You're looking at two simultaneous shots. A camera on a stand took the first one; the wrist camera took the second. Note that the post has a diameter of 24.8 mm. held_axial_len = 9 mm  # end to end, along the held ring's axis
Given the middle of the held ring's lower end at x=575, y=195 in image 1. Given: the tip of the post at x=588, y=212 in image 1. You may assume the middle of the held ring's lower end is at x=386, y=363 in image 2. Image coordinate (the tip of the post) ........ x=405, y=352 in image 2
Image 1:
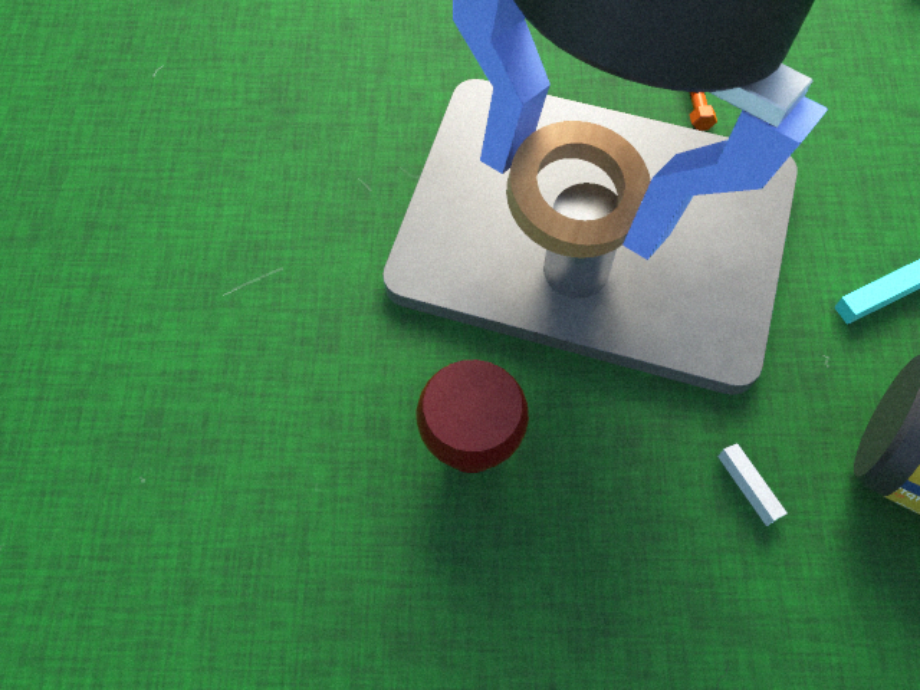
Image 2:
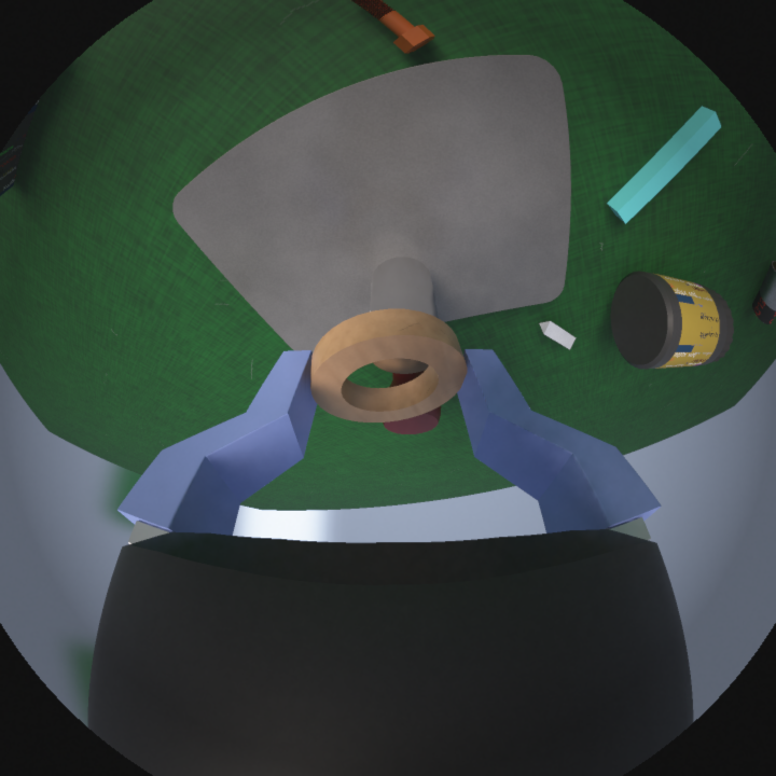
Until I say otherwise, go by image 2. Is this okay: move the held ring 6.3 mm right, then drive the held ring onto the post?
Not yet. Tilt the held ring's back end 7 degrees left, pivoting on its leading end. Then make that move, and slide it straight on.

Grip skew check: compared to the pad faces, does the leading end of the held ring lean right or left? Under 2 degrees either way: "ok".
left
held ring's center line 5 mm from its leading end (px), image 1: x=578, y=187
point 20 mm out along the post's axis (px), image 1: x=596, y=177
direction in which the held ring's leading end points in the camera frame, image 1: [-0.10, 0.37, 0.93]
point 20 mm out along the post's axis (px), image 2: x=408, y=407
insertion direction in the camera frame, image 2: [-0.01, -0.85, 0.52]
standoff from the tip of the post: 4.5 mm
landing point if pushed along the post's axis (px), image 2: x=386, y=352
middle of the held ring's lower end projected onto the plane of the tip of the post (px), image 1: x=573, y=203
